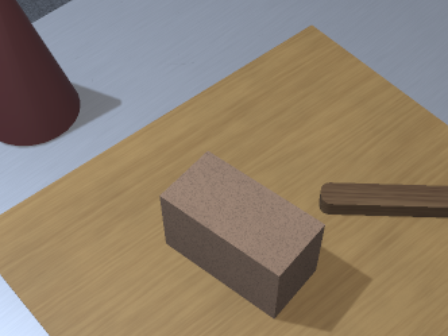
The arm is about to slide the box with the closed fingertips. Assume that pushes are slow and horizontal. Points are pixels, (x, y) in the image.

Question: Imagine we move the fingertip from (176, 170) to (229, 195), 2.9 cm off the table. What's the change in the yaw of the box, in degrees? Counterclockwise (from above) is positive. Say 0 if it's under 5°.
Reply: -16
